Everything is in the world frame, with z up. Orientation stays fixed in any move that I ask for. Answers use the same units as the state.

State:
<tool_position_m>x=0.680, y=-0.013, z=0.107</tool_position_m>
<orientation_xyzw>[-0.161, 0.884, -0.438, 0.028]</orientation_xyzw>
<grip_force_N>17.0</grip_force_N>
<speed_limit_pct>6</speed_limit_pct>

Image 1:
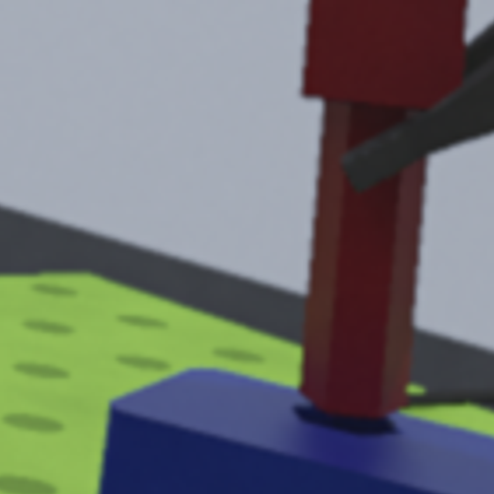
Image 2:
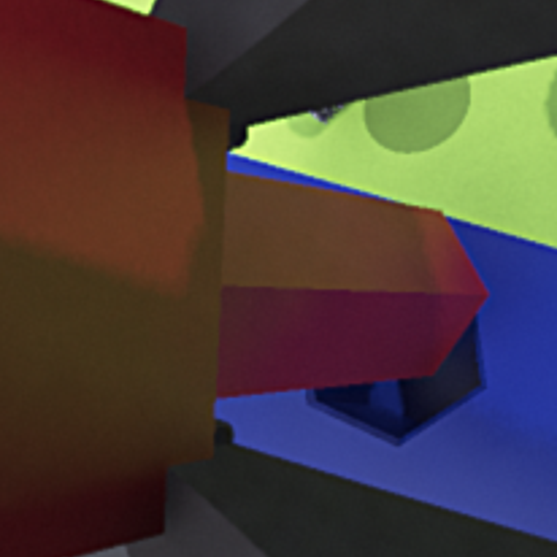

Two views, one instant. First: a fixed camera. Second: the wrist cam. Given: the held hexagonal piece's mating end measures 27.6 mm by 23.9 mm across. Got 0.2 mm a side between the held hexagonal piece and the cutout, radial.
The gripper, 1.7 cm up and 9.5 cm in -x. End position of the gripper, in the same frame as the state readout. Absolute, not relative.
x=0.585, y=-0.013, z=0.124
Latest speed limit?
6%
